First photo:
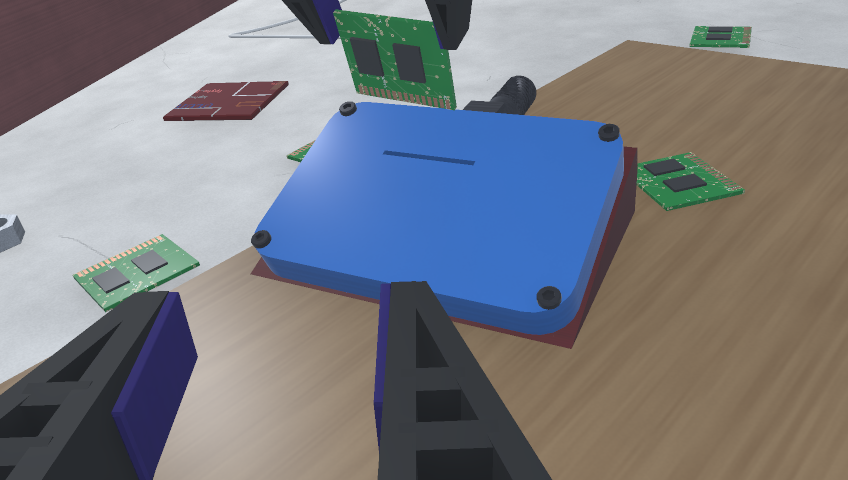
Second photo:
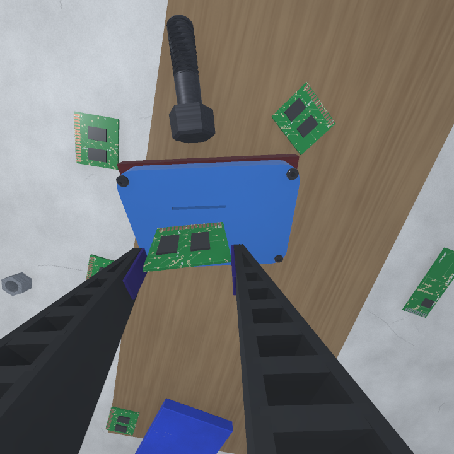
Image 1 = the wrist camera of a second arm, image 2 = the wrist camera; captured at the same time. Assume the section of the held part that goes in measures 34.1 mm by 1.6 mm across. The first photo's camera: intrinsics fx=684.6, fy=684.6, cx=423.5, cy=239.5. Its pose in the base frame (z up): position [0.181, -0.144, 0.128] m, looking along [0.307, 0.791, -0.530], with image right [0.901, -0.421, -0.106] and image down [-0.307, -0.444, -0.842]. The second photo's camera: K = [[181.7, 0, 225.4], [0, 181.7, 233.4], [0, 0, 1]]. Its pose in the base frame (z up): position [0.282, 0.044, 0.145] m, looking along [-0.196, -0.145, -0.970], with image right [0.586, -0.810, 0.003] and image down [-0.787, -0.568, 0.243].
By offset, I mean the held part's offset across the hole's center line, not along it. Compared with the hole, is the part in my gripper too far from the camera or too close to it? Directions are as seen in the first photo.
It's too far from the camera.
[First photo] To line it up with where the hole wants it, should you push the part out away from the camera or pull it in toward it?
Pull in
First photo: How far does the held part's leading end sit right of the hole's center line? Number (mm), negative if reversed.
-0.7
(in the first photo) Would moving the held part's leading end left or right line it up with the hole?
Right
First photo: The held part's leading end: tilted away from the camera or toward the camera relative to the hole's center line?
Away
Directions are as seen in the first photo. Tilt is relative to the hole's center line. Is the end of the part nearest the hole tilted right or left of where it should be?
left
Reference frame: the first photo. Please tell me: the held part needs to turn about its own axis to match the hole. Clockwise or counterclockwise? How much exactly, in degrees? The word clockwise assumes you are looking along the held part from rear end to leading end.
0°
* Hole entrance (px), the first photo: [427, 157]
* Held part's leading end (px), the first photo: [405, 100]
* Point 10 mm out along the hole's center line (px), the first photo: [420, 135]
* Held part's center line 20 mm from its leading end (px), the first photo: [393, 48]
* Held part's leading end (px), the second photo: [190, 226]
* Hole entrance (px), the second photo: [198, 207]
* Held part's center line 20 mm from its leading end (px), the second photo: [189, 249]
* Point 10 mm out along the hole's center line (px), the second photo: [196, 214]
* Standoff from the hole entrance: 24.1 mm
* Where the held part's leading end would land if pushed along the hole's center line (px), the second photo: [196, 206]
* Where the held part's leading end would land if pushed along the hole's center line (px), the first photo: [424, 155]
